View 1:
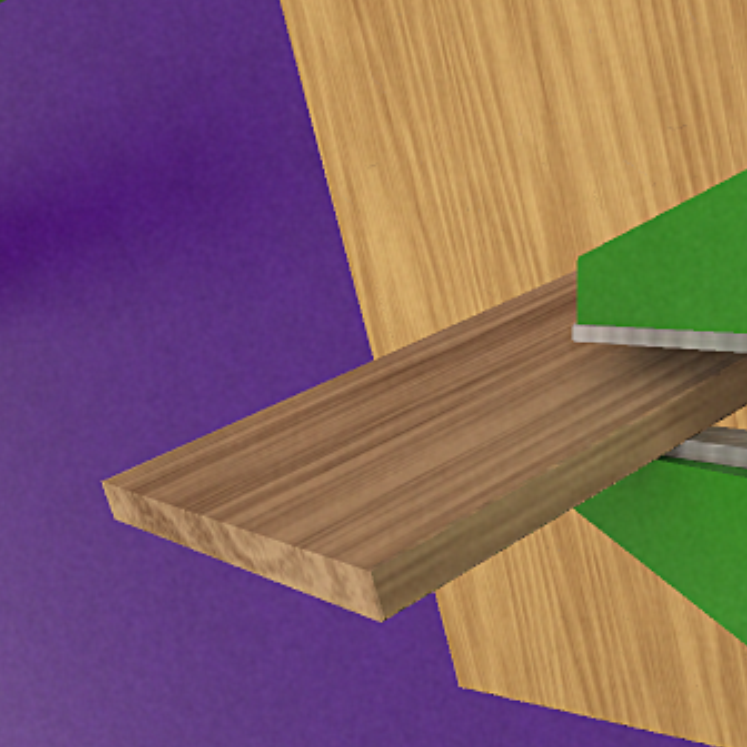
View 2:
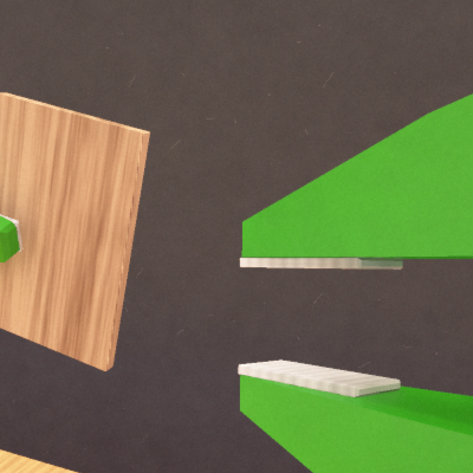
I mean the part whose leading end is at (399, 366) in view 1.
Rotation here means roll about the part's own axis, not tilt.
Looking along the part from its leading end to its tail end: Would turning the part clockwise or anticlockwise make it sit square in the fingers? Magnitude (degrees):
19° anticlockwise
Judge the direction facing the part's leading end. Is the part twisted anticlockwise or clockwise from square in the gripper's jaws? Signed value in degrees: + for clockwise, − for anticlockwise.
+19
